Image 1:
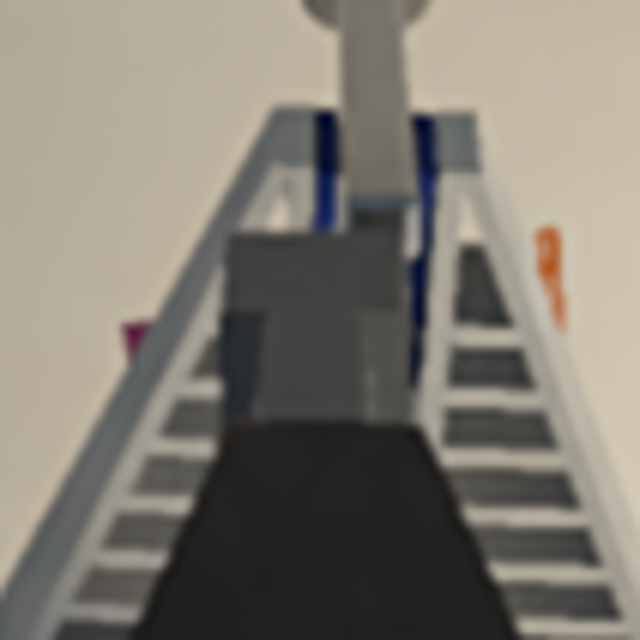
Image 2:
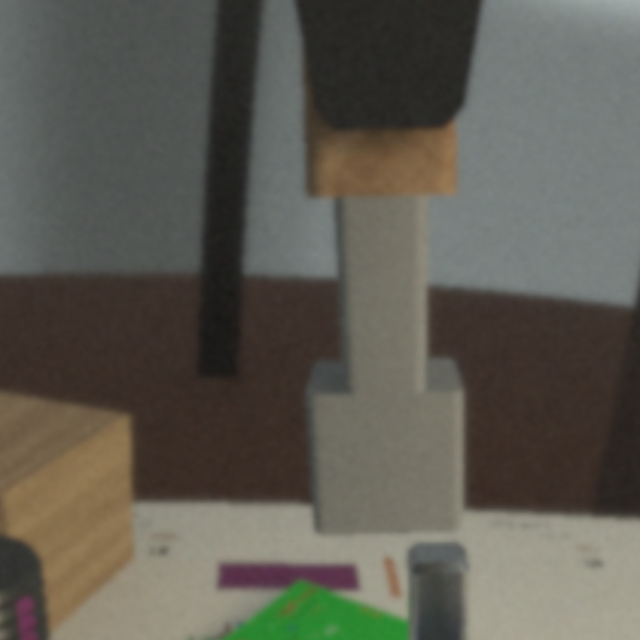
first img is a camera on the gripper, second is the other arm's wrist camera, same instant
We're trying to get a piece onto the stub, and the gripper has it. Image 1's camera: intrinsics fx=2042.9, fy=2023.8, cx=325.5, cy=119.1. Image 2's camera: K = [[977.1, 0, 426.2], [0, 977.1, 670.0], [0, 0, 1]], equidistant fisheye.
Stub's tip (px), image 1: (380, 232)
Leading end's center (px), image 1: (316, 309)
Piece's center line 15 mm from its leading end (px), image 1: (315, 411)
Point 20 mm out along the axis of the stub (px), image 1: (386, 375)
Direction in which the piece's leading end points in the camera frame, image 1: [0.00, -0.38, 0.93]
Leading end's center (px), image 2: (387, 507)
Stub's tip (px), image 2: (437, 551)
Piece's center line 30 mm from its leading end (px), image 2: (380, 181)
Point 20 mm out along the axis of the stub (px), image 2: (437, 356)
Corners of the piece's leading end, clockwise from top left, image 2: (321, 486), (452, 482), (463, 532), (313, 536)
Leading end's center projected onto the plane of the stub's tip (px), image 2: (389, 567)
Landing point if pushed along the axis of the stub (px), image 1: (316, 266)

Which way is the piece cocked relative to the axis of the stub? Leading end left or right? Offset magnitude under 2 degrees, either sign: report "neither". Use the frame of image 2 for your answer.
neither

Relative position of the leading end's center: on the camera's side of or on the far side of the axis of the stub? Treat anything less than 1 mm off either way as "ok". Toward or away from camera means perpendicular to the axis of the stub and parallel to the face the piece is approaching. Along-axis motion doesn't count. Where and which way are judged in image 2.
Camera's side

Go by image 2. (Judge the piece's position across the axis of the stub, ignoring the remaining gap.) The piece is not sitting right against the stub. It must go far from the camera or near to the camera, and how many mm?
Far from the camera, by 3.2 mm.

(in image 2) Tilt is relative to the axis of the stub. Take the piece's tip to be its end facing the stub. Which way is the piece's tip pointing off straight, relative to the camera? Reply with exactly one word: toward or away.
toward

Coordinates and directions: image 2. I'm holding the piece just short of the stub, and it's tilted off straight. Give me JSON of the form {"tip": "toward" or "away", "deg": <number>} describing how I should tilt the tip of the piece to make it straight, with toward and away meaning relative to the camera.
{"tip": "away", "deg": 4}

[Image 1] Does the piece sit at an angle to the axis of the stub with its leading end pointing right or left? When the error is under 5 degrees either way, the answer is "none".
none
